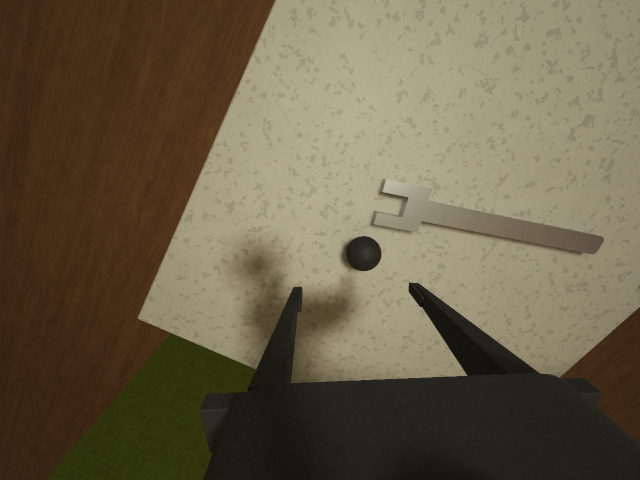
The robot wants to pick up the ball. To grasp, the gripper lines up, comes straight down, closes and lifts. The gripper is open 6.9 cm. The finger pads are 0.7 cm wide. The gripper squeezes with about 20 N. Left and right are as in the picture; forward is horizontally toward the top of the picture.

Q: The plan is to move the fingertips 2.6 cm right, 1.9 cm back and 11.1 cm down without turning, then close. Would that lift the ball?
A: Yes.

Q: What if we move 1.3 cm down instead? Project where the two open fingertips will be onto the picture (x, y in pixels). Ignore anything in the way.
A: (303, 281) and (401, 277)

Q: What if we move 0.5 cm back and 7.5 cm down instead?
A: (306, 255) and (377, 253)
